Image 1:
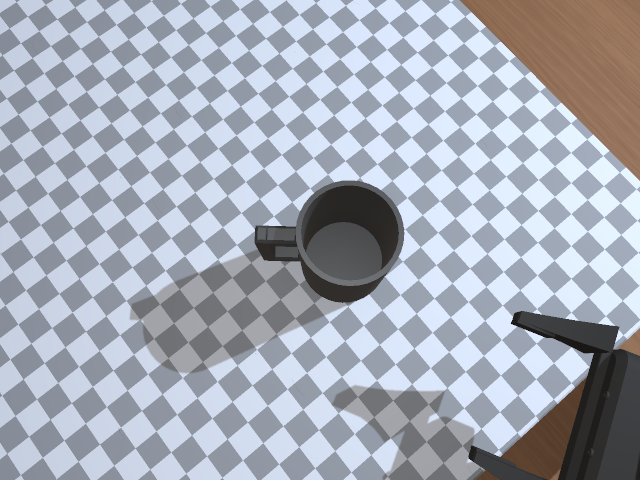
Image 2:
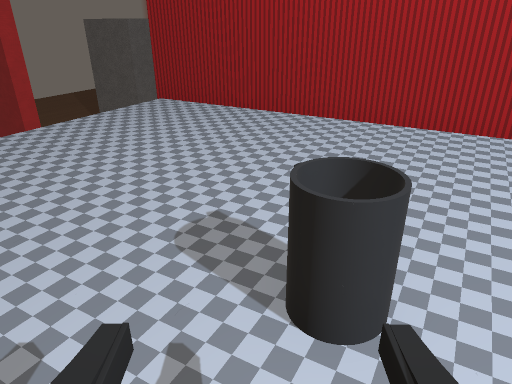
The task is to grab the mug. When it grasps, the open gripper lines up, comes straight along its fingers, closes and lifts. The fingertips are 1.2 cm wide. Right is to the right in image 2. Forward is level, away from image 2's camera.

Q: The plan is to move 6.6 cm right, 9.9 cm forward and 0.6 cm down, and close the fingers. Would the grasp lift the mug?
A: No.
